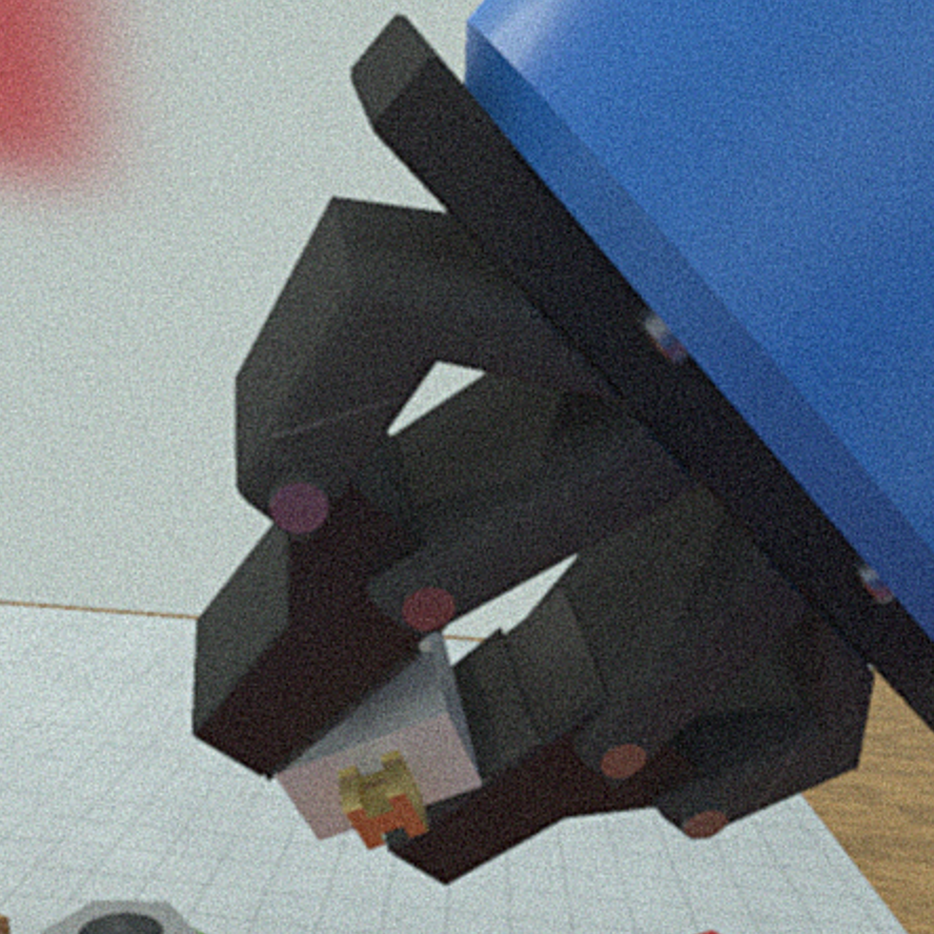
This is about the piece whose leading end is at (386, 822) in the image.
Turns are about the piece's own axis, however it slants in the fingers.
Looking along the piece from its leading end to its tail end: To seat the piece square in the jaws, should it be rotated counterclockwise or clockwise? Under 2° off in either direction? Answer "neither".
counterclockwise
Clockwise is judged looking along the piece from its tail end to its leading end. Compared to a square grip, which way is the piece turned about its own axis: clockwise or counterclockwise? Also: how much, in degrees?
23° counterclockwise
